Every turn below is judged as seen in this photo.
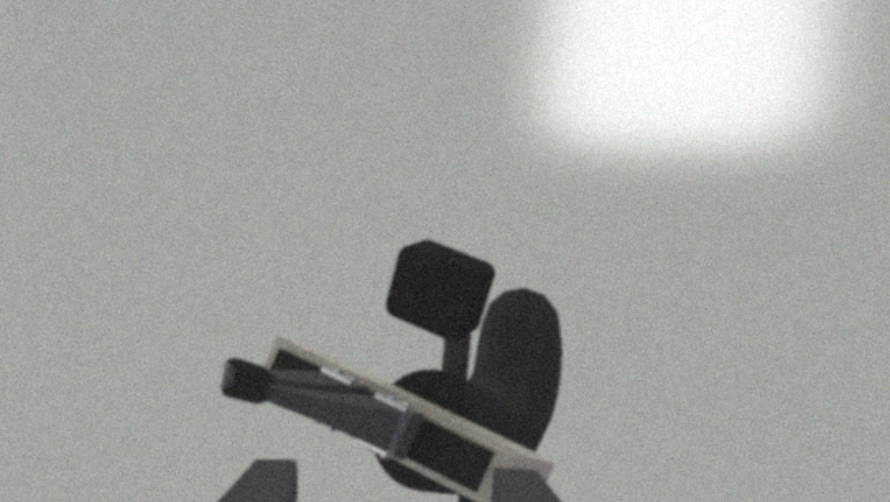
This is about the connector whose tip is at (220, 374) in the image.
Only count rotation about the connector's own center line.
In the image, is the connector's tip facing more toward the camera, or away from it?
toward
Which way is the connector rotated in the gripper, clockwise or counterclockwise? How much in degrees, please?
19° counterclockwise
